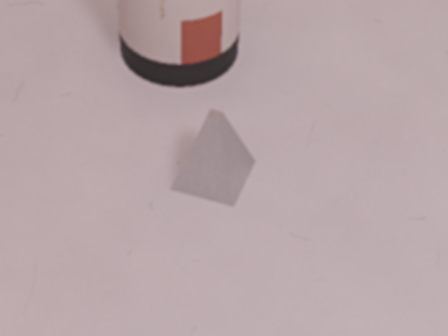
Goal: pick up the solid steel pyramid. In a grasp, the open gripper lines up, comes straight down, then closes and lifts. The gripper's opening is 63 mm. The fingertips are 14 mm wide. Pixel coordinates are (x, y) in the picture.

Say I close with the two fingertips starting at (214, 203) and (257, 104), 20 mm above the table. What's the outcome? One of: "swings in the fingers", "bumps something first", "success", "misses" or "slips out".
success
